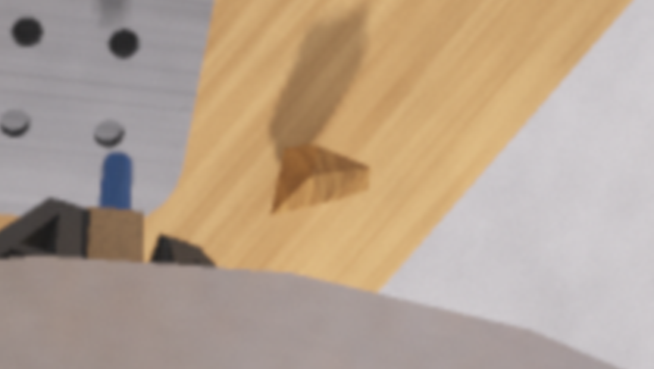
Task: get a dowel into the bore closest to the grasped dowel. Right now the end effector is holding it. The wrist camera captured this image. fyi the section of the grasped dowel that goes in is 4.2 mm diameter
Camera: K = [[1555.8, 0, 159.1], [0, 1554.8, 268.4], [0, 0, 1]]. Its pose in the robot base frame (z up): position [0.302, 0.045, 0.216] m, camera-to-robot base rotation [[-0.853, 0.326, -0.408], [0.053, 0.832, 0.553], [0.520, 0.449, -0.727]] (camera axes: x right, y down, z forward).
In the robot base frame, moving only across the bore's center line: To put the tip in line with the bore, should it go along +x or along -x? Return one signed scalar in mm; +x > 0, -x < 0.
0.0

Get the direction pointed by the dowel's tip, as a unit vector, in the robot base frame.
[-0.49, 0.22, -0.84]
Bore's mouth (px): (109,133)
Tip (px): (117,165)

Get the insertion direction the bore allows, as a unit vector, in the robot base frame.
[-0.40, 0.11, -0.91]
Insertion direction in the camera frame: [-0.13, -0.45, 0.88]

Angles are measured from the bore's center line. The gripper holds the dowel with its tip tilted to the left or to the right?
The tip is tilted to the right.

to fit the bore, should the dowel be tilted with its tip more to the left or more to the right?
left
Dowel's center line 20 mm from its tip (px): (114,212)
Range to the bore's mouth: 22.5 cm
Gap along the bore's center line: 11.8 mm
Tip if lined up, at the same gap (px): (117,166)
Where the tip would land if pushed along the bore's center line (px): (109,133)

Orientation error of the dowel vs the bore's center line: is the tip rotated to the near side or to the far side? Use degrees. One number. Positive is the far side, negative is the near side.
+8

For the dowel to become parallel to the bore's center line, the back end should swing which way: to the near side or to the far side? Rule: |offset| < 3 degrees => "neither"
Far side
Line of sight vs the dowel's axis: 17 degrees
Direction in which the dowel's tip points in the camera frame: [-0.01, -0.36, 0.93]
